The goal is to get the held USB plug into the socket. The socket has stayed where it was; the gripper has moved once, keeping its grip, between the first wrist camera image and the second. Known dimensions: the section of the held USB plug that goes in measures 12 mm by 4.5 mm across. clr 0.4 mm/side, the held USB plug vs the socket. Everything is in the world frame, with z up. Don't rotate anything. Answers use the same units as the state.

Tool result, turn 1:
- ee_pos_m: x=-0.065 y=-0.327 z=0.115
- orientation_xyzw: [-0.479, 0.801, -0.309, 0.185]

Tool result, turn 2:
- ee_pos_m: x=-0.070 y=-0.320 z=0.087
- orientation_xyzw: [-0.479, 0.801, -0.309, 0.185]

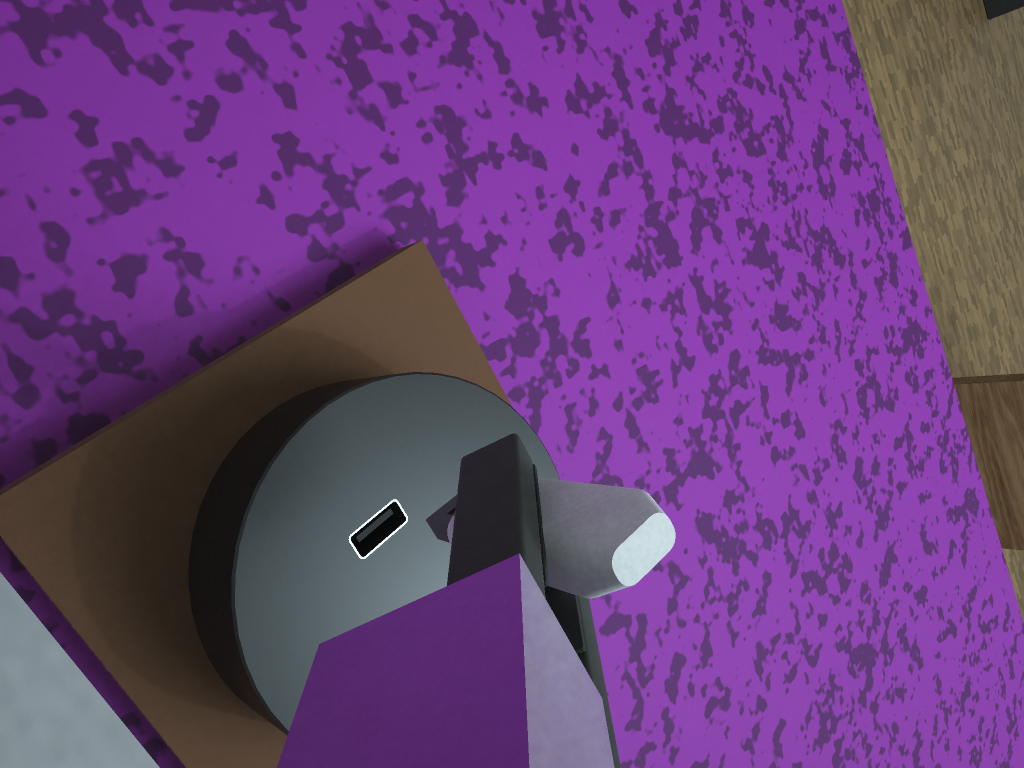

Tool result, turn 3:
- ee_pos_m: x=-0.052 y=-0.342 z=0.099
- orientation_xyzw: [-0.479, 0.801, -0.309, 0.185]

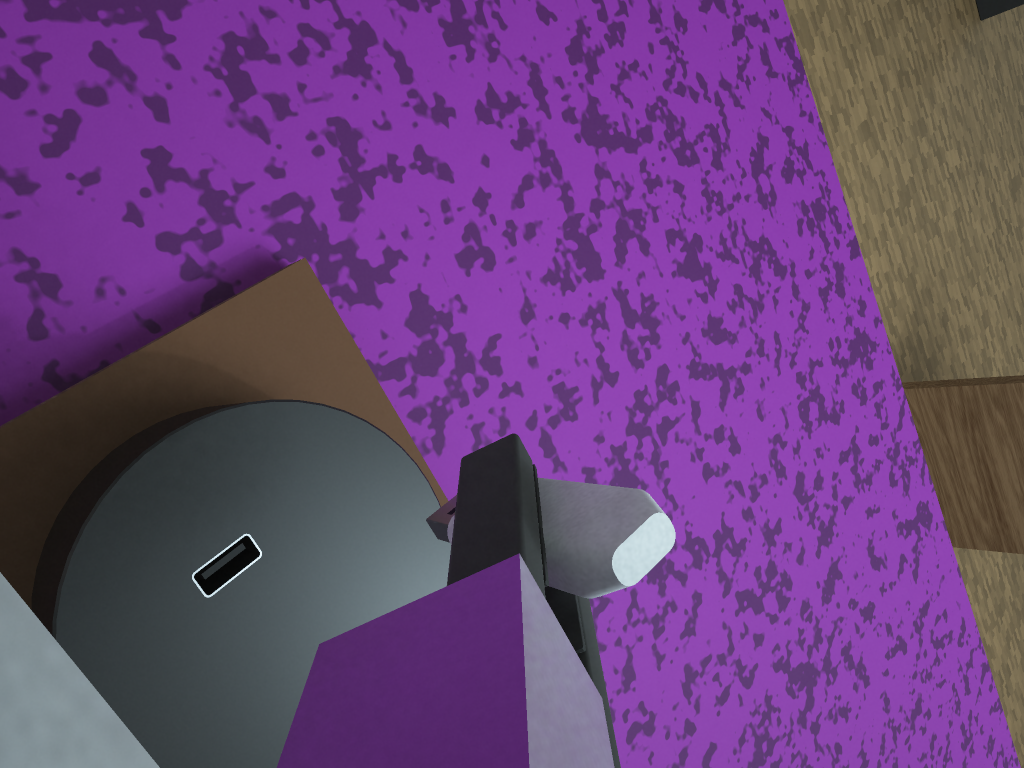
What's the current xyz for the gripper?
x=-0.052 y=-0.342 z=0.099

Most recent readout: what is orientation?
[-0.479, 0.801, -0.309, 0.185]

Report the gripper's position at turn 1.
x=-0.065 y=-0.327 z=0.115

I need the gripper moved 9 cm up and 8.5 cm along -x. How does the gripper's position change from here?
x=-0.085 y=0.000 z=0.090
